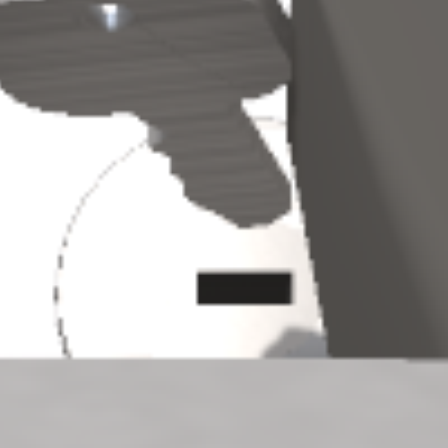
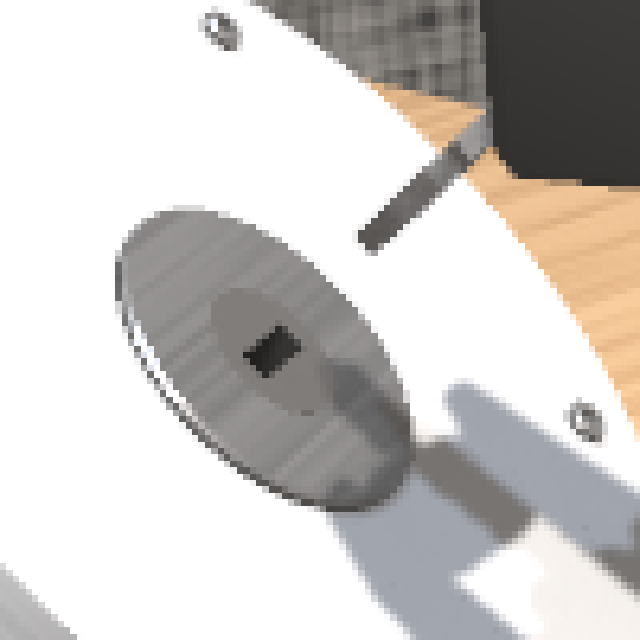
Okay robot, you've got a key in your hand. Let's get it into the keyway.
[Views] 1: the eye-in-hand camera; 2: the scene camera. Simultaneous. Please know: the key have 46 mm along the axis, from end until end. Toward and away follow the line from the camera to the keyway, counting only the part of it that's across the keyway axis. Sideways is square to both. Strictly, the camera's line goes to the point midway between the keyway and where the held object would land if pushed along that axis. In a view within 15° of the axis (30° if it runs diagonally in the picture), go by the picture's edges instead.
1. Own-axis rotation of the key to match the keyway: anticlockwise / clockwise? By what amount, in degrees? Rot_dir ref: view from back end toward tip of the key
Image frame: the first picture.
anticlockwise, 1 degree

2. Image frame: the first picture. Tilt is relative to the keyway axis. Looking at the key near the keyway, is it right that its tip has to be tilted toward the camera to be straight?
Yes

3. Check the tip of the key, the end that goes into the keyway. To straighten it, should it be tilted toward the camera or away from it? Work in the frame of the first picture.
Toward the camera

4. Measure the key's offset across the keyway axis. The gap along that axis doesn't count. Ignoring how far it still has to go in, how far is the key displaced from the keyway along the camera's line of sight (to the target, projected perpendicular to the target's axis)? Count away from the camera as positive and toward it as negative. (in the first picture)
+1.0 mm

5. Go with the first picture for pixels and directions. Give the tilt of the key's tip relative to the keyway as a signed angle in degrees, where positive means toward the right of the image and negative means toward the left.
+16°
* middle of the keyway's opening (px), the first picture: (245, 287)
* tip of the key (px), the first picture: (253, 214)
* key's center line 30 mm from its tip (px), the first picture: (153, 66)
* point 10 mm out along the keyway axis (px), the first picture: (251, 245)
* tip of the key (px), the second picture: (370, 240)
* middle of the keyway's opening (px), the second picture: (273, 351)
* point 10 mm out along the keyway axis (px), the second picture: (346, 280)
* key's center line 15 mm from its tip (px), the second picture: (466, 149)
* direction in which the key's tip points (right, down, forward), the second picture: [-0.47, 0.44, 0.77]
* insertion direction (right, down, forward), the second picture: [-0.60, 0.57, 0.56]
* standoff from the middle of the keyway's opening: 14.4 mm
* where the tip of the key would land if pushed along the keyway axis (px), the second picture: (264, 343)
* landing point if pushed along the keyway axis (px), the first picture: (244, 276)
